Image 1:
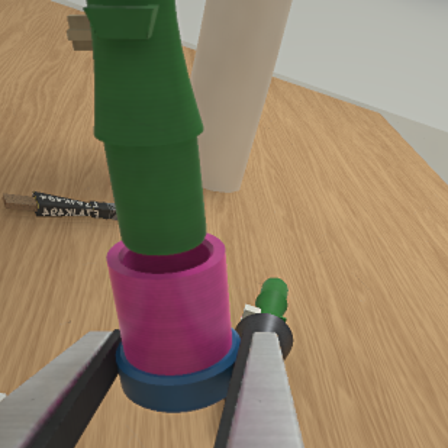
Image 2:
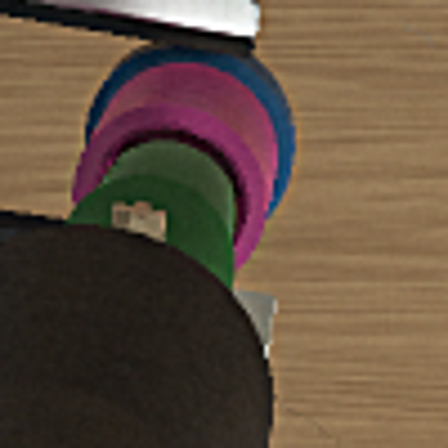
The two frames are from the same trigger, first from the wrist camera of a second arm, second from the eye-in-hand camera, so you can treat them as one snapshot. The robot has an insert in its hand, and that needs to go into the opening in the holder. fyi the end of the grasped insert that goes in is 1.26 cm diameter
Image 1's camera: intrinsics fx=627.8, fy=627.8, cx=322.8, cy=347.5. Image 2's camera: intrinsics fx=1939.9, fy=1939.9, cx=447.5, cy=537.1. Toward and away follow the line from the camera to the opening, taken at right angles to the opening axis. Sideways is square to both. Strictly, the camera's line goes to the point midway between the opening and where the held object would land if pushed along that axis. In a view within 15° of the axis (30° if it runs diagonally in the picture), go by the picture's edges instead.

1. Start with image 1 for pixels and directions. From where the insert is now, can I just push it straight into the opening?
Yes. It's lined up and straight, so push it straight in.
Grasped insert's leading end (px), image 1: (165, 237)
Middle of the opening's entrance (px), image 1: (166, 252)
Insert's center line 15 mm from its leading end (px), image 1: (150, 136)
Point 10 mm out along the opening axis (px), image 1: (158, 188)
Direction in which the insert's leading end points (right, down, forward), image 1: [-0.01, 0.82, 0.57]
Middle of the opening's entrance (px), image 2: (170, 200)
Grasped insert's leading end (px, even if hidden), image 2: (167, 208)
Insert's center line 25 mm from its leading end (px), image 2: (134, 296)
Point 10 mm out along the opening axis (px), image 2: (158, 233)
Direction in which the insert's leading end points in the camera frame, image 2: [-0.02, -0.43, 0.90]
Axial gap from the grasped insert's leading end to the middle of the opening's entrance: 2 mm
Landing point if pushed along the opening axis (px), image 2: (170, 200)
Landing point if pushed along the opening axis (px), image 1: (166, 251)
